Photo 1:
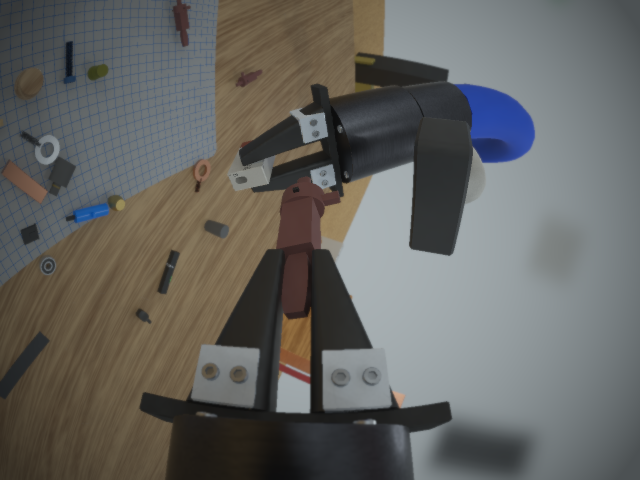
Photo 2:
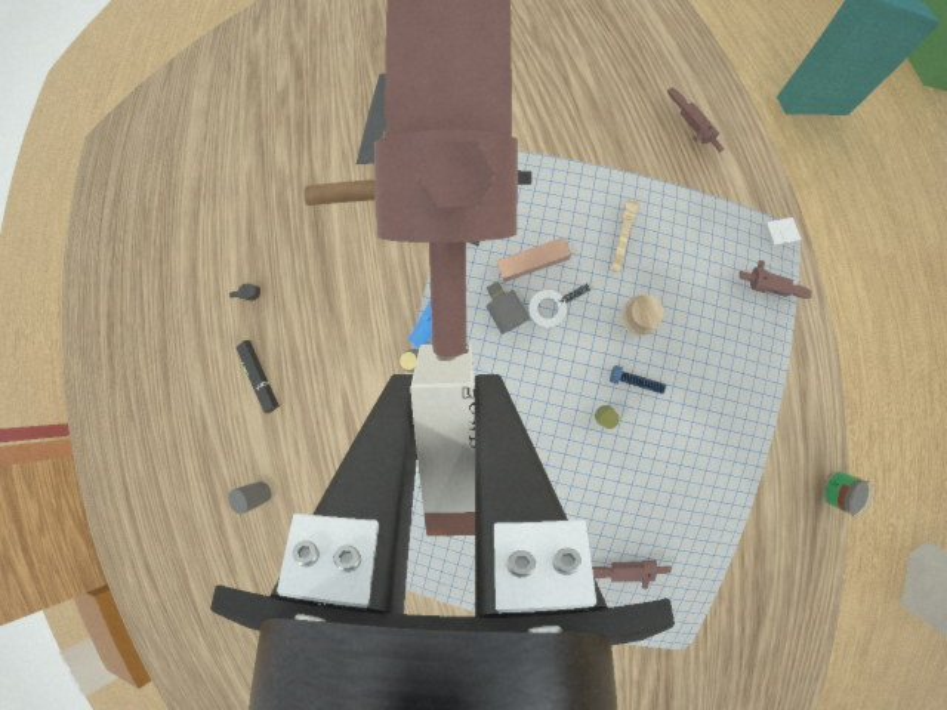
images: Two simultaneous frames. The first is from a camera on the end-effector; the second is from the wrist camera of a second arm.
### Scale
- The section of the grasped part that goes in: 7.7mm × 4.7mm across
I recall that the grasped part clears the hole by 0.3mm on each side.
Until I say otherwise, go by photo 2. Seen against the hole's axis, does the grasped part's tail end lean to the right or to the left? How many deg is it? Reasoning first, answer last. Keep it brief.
Tip at (449, 347)
30 mm back along its center line: (445, 123)
If it were straight, that would be at (443, 123)
The difference has a component of 2.6 px to the right
At about 8.06 px/mm, that's 2.6 / 8.06 = 0.3 mm
Its tail end leans asin(0.3 / 30) = 1° that way, so its tip points to the left
Answer: right, 1°

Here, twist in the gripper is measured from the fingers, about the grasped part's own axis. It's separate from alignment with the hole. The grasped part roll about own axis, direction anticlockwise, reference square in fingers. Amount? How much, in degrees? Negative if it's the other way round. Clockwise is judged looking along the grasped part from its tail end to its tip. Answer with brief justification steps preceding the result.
Across its tip, its midline runs from (432, 347) to (465, 346)
Square in the fingers, that would run from (433, 345) to (465, 348)
So it's rolled about 16° anticlockwise
Answer: 16

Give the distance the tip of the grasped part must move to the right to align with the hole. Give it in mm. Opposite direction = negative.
-0.5

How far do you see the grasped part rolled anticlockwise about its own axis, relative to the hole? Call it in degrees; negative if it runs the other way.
5

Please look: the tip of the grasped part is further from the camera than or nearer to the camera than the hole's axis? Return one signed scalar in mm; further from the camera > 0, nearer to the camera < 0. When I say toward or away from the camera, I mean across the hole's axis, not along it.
-43.1
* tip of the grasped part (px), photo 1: (304, 180)
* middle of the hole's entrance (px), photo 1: (241, 180)
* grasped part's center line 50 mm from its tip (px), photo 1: (299, 245)
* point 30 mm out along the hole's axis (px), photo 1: (230, 209)
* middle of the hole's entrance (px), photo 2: (446, 354)
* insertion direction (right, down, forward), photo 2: [0.01, 0.92, 0.40]
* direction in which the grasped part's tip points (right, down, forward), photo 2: [0.00, 0.92, 0.39]
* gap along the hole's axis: 19.7 mm
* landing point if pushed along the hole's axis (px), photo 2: (453, 459)
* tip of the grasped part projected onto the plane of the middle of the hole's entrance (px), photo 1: (305, 163)

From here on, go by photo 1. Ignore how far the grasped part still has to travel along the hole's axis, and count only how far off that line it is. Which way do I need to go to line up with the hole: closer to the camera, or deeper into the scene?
Deeper into the scene.
